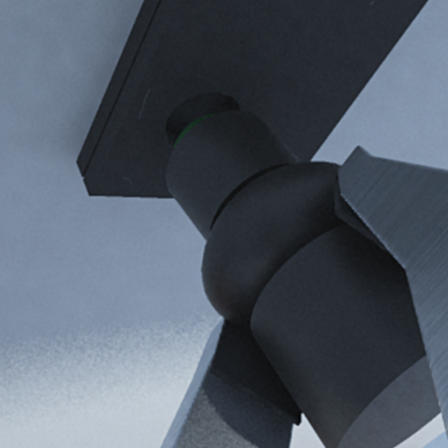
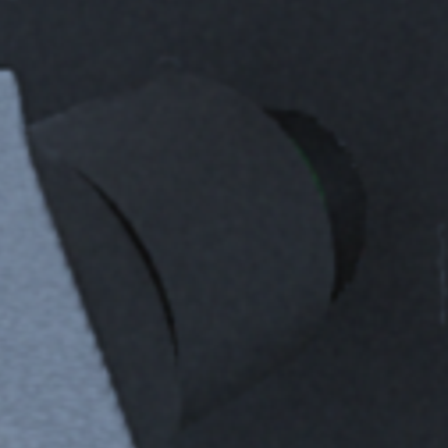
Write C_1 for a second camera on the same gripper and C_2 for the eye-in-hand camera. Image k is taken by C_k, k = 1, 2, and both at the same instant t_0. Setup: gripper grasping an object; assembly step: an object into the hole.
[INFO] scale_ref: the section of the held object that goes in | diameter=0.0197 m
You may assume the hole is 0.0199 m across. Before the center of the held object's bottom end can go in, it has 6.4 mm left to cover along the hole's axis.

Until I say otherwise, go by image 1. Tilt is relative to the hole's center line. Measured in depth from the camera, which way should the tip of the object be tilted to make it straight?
Toward the camera
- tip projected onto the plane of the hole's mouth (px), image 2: (281, 198)

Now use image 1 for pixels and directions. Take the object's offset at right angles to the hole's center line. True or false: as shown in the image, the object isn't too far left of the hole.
False
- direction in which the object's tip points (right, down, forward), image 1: [-0.57, -0.67, 0.48]

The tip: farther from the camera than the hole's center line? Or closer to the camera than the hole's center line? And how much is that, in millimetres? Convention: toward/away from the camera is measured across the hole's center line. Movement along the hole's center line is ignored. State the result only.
farther, 0.5 mm
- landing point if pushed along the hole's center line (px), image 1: (197, 127)
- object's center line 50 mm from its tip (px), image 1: (319, 279)
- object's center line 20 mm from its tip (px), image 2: (101, 281)
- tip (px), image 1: (206, 145)
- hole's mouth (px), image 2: (271, 214)
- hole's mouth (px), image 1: (203, 123)
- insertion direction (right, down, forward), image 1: [-0.43, -0.80, 0.42]
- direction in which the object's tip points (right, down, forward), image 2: [0.69, -0.39, 0.61]

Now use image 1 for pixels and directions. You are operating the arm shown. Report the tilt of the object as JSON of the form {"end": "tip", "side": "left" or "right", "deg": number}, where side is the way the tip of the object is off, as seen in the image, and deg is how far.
{"end": "tip", "side": "left", "deg": 10}

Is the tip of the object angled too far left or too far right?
Too far left
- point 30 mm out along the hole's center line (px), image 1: (248, 212)
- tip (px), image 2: (243, 208)

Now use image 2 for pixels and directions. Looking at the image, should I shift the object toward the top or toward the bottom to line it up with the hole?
Shift it toward the bottom of the image.

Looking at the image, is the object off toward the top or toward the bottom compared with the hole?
It's off toward the top of the image.

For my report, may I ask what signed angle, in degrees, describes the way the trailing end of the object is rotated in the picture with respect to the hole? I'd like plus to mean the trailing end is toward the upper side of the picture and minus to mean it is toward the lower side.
-9°

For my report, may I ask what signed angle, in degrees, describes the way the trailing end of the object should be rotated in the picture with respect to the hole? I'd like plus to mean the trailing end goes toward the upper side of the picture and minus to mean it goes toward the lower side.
+9°
